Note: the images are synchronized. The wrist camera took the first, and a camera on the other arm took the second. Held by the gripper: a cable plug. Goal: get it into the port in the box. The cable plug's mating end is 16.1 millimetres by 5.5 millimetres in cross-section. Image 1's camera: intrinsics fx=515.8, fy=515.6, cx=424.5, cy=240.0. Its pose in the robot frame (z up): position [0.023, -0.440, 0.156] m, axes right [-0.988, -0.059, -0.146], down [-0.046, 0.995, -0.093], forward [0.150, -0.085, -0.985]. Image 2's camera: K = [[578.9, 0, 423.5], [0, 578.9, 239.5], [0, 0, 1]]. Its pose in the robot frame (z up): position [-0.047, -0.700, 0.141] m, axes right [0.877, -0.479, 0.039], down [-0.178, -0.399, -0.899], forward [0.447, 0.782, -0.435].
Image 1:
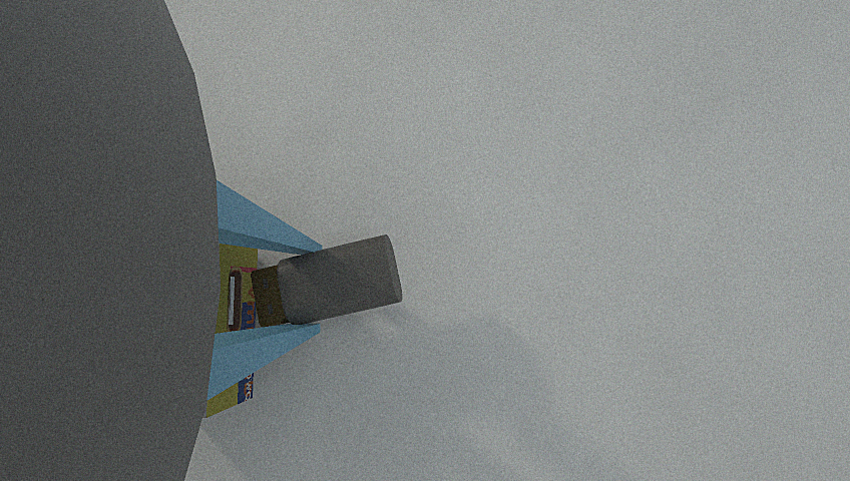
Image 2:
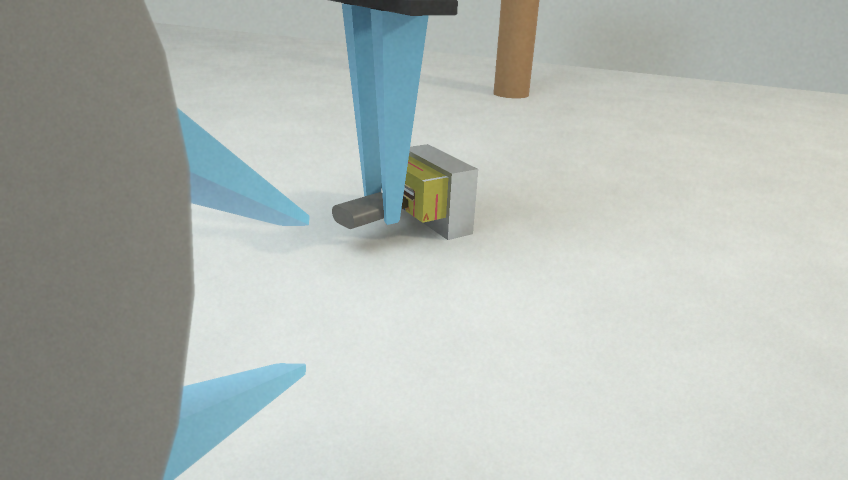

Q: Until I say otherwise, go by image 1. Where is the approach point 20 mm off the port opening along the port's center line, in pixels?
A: (305, 301)
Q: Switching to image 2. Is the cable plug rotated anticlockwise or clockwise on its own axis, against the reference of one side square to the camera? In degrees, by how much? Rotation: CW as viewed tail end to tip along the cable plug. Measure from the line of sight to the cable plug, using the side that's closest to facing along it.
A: Clockwise, 29°
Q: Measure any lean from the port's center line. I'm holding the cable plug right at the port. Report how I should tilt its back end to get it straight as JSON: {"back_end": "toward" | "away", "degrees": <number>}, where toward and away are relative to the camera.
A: {"back_end": "away", "degrees": 12}
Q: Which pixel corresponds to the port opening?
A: (406, 191)
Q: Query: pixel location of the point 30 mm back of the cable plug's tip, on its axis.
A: (356, 212)
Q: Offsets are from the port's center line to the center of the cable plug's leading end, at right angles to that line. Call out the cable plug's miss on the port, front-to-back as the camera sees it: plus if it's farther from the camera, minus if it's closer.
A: +1 mm
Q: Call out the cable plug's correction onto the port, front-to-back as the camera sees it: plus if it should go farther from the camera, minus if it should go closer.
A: -1 mm
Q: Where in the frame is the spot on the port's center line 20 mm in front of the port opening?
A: (374, 196)
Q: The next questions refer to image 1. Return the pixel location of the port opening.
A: (235, 300)
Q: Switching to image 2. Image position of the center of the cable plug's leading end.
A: (399, 199)
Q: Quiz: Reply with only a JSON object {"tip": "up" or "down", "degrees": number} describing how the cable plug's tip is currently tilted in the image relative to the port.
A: {"tip": "up", "degrees": 5}
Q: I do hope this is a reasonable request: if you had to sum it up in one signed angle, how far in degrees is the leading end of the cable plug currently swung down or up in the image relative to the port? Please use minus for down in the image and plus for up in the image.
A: +5°
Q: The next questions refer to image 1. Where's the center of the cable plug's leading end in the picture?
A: (259, 299)
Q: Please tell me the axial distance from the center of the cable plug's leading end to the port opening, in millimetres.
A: 5 mm
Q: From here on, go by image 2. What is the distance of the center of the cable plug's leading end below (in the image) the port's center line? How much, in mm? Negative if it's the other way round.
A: 4
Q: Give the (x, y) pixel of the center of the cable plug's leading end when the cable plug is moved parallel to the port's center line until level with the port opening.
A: (406, 198)
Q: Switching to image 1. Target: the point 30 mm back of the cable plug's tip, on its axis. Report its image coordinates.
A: (361, 275)
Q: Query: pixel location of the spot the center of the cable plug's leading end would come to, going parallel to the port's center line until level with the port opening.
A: (242, 299)
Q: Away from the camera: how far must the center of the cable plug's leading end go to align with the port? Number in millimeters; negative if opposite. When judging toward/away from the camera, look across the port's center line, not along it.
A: -4
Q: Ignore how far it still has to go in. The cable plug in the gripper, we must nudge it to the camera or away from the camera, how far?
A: To the camera, 4 mm.
